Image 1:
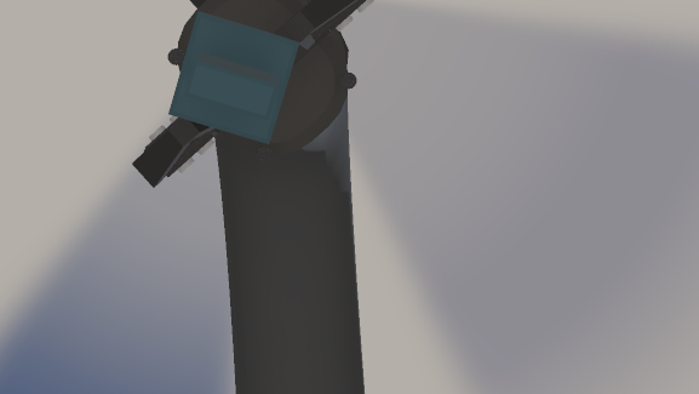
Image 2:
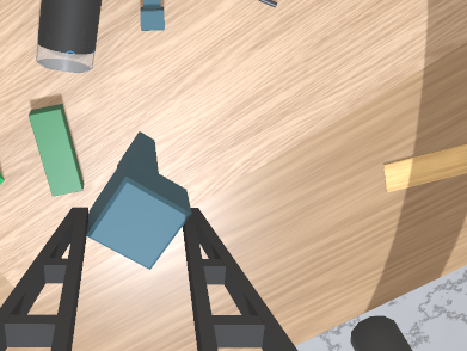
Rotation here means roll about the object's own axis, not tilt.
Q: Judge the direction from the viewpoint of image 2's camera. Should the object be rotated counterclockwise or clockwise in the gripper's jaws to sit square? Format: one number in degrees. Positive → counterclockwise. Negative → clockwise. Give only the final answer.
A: 32
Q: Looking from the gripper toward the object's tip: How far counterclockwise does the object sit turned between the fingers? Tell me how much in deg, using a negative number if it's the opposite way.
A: -32
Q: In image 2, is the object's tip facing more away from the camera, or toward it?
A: away
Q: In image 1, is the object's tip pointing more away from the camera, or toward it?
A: toward
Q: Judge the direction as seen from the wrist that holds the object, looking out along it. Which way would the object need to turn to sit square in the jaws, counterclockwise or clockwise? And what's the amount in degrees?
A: counterclockwise, 32°
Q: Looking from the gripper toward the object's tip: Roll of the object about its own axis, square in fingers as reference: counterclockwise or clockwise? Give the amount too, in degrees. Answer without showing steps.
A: clockwise, 32°
